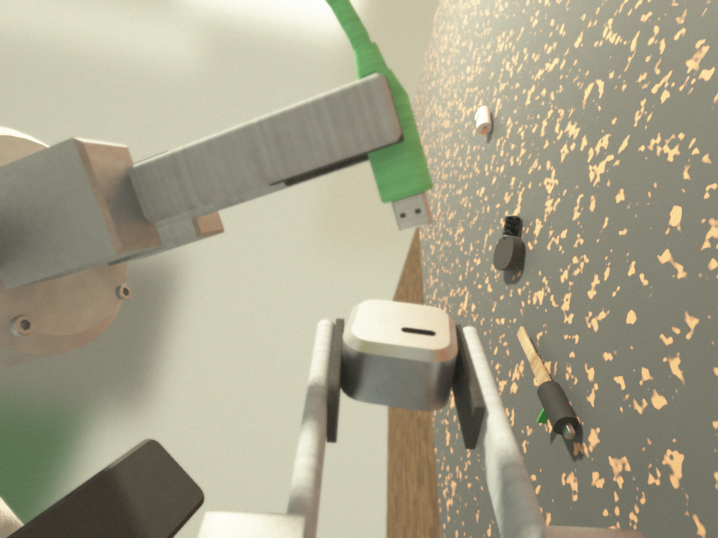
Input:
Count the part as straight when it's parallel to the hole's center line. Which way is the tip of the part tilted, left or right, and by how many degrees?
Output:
Right, 23 degrees
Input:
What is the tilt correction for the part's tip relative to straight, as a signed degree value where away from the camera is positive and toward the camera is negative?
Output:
+12°
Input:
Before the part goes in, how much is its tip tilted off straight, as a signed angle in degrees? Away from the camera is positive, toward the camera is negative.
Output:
-12°
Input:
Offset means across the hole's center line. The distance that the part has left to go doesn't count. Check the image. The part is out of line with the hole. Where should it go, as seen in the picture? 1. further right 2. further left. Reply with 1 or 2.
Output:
1
